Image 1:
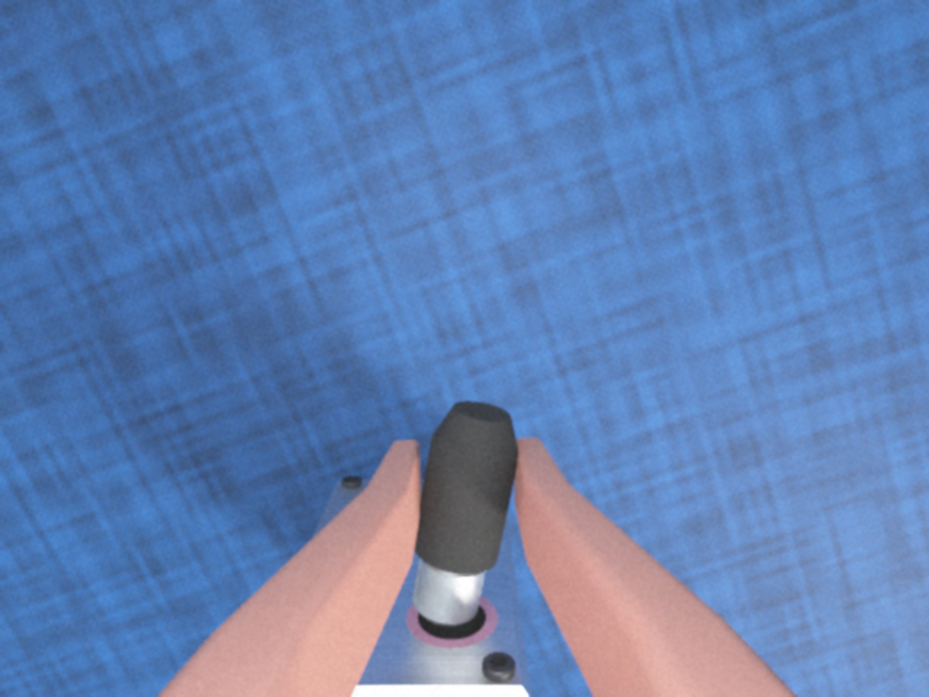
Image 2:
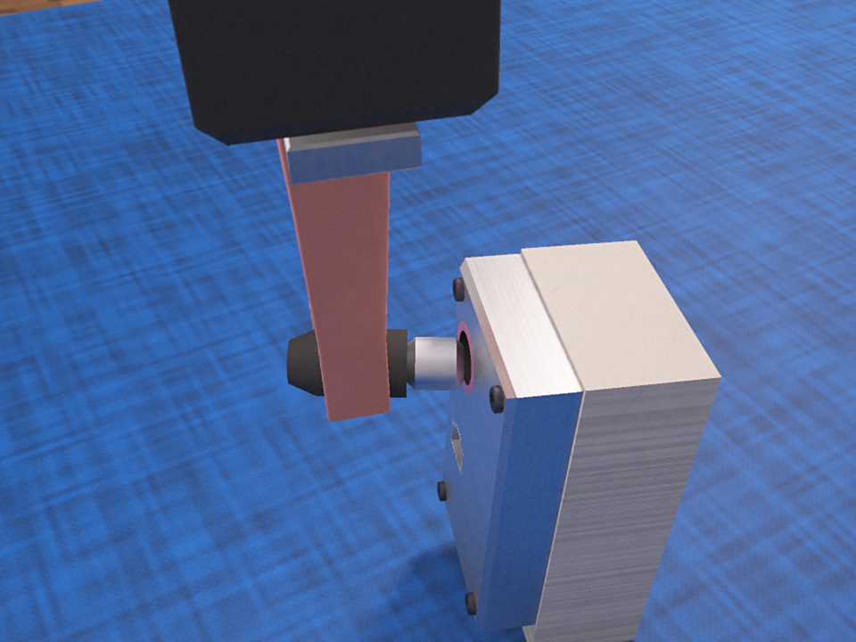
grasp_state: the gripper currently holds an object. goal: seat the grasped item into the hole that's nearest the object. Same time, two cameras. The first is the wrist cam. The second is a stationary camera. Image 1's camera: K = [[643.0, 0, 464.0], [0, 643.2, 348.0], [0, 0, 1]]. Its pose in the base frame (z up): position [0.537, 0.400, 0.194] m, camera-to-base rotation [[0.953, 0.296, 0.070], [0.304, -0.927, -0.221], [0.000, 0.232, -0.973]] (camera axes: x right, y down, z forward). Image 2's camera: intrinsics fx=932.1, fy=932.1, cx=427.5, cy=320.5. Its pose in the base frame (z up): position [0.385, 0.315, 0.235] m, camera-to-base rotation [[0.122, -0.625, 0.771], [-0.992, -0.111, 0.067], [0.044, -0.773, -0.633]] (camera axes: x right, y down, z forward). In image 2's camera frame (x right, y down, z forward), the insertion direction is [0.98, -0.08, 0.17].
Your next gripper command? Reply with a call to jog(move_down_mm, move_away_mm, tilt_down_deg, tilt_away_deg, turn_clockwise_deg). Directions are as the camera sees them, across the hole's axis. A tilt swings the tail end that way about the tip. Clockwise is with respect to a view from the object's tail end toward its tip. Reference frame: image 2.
jog(-1.5, 0.9, 6, -8, 0)
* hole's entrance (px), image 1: [451, 616]
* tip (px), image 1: [443, 611]
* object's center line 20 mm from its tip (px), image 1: [460, 522]
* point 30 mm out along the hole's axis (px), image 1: [451, 479]
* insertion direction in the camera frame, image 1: [0.00, 0.97, 0.23]
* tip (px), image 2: [463, 364]
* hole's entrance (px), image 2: [465, 357]
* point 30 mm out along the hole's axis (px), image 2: [345, 368]
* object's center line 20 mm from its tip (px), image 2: [382, 363]
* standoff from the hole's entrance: 0.9 mm
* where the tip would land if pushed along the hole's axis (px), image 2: [466, 363]
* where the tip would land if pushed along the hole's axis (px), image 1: [443, 615]
